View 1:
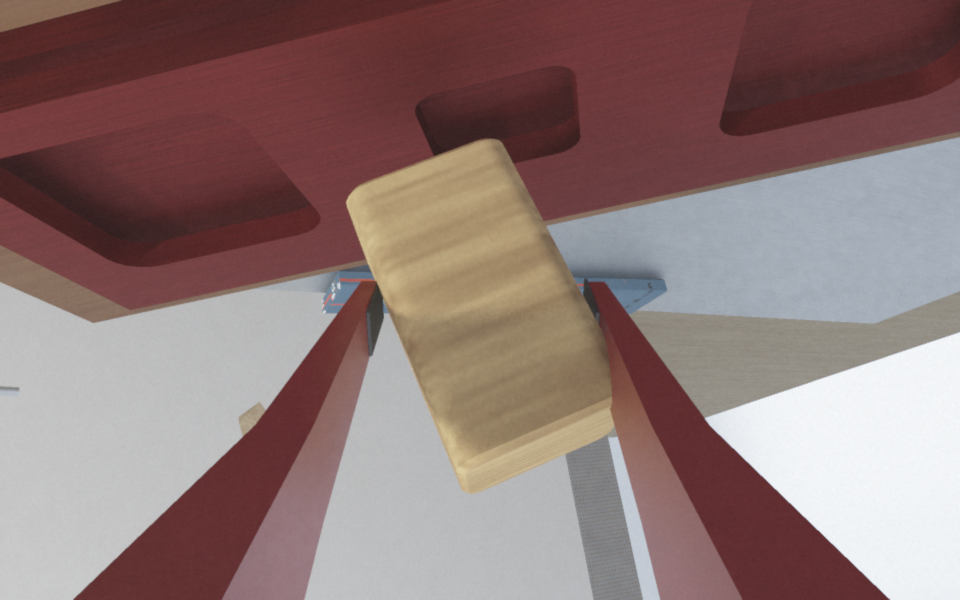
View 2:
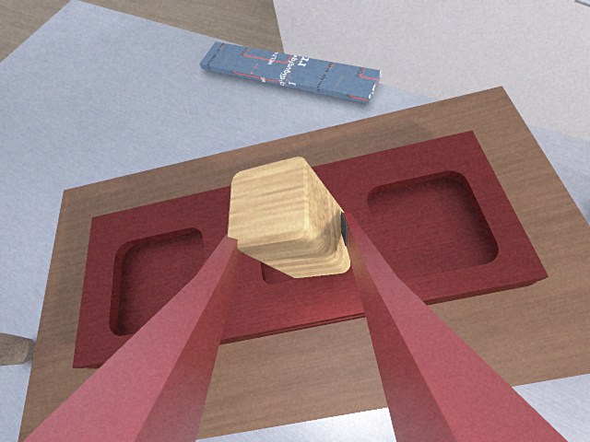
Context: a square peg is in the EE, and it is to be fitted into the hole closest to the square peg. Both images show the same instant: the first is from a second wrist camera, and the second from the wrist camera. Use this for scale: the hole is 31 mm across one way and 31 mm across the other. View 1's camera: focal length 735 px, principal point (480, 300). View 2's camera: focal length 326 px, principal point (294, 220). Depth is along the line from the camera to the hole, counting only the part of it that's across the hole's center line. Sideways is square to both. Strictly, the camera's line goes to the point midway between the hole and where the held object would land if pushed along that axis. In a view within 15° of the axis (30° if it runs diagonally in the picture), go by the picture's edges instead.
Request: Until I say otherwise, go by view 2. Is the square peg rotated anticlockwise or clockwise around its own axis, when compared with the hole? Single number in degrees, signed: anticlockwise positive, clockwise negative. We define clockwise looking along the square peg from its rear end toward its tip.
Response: -9

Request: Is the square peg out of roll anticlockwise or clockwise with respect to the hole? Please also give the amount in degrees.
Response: 9 deg clockwise

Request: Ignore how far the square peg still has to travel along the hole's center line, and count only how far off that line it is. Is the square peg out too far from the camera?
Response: No

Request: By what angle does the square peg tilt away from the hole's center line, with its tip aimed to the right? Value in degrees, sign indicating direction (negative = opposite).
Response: 14

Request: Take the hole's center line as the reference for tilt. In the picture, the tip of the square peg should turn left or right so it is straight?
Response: left
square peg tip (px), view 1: (428, 201)
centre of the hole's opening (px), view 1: (502, 126)
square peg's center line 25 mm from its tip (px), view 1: (481, 314)
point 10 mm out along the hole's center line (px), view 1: (510, 169)
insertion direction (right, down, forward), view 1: [-0.15, -0.93, 0.34]
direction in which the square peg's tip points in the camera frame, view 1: [-0.40, -0.84, 0.36]
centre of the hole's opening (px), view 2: (288, 251)
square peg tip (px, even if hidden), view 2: (318, 244)
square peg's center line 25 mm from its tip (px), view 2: (296, 226)
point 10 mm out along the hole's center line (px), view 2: (285, 244)
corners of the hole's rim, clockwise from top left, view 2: (256, 230), (312, 218), (323, 273), (263, 285)
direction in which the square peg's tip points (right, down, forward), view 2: [0.40, 0.35, 0.85]
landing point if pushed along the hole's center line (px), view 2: (321, 256)
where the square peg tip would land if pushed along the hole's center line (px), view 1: (417, 127)

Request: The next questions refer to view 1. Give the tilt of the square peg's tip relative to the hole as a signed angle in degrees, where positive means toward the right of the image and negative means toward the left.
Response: -15°
